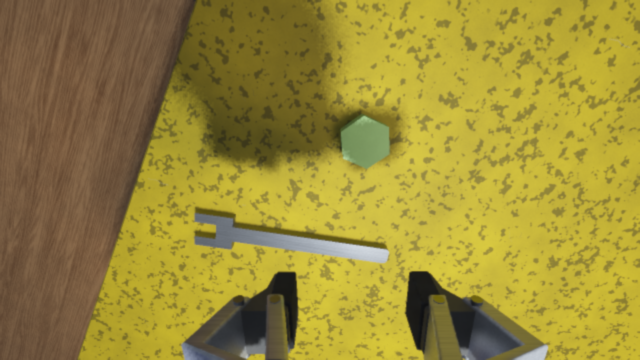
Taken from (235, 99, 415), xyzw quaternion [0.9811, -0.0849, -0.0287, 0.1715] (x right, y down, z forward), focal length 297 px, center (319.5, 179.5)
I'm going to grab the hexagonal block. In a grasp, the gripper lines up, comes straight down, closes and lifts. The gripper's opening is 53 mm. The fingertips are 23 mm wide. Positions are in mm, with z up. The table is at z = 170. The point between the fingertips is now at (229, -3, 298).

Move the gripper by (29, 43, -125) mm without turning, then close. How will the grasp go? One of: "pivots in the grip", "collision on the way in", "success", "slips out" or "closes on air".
success
